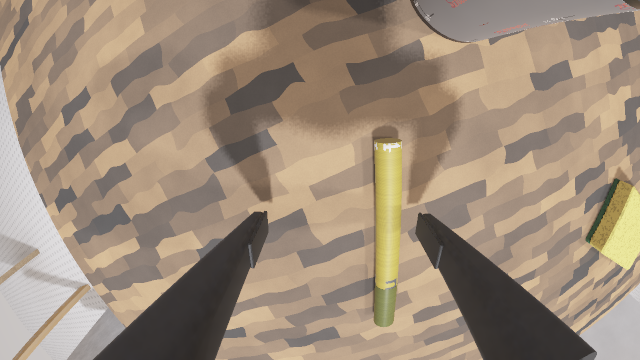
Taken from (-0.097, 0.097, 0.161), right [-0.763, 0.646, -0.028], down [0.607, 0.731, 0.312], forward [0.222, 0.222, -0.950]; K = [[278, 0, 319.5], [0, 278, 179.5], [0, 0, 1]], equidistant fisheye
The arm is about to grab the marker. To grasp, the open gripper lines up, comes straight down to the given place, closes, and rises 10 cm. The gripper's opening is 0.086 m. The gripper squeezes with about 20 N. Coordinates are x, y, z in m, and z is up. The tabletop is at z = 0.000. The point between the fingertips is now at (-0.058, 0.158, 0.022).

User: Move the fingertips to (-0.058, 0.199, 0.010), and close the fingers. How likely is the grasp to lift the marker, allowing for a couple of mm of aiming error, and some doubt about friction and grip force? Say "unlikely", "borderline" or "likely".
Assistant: borderline

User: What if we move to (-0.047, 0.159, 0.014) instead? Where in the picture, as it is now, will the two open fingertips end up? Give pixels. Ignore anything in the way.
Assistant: (259, 226) and (399, 229)

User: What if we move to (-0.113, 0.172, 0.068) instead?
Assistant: (375, 219) and (544, 214)

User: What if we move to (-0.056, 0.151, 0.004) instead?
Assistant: (264, 203) and (401, 205)

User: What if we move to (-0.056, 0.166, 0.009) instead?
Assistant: (279, 223) and (416, 225)

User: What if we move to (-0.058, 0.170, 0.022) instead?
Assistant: (283, 236) and (426, 237)
